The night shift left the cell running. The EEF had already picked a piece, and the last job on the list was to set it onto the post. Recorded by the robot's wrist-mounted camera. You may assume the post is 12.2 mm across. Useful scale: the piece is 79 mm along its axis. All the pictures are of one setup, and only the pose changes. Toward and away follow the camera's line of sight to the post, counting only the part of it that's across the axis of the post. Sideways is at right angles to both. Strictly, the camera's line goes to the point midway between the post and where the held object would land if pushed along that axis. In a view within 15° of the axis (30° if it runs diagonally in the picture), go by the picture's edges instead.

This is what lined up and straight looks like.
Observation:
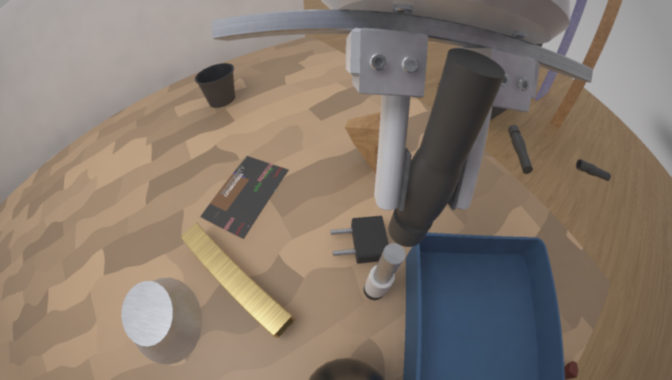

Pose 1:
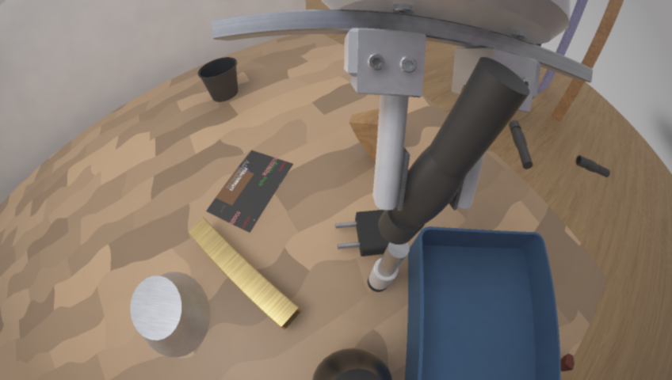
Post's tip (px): (398, 247)

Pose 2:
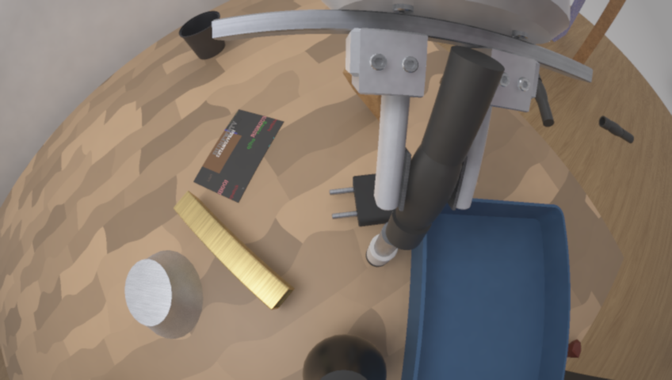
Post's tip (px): (394, 232)

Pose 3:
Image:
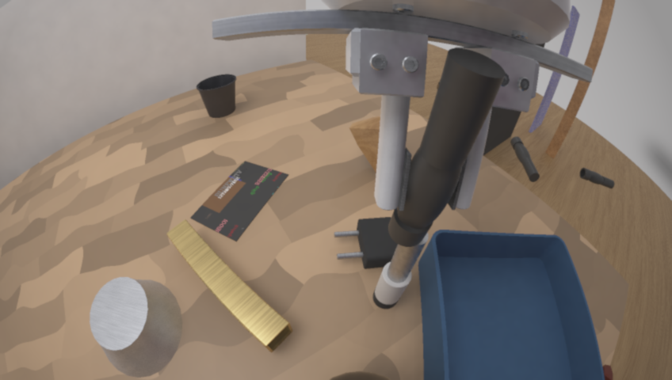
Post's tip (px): (415, 234)

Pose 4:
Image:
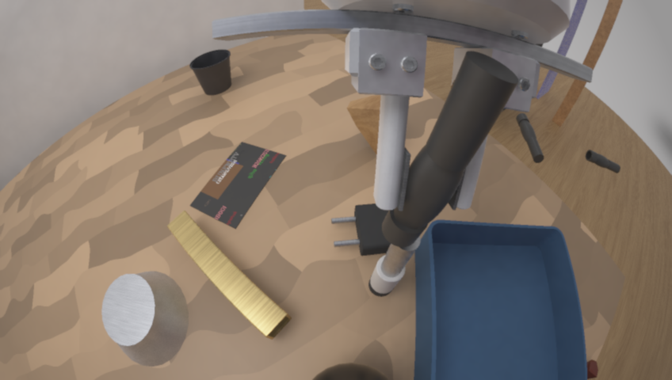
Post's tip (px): (407, 238)

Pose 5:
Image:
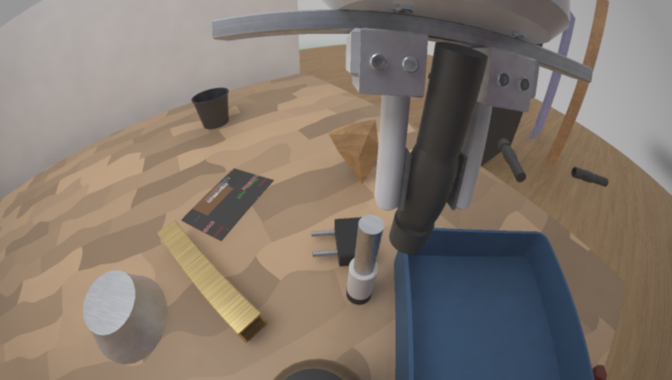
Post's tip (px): (371, 224)

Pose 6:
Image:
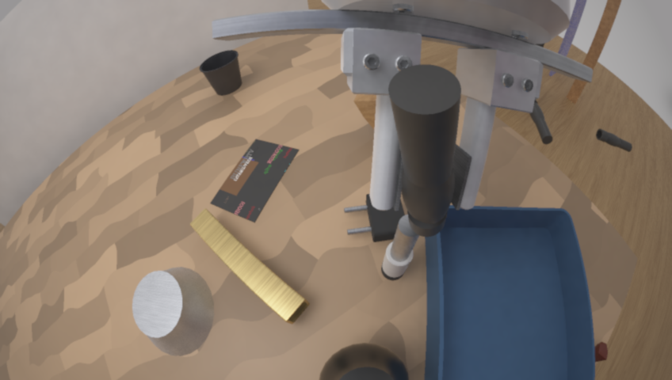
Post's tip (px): (410, 225)

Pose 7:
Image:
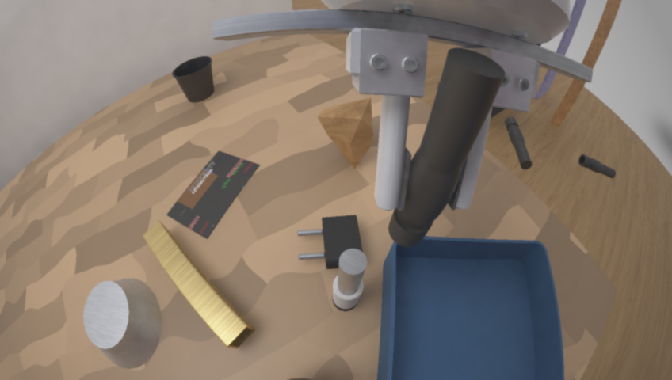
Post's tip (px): (353, 261)
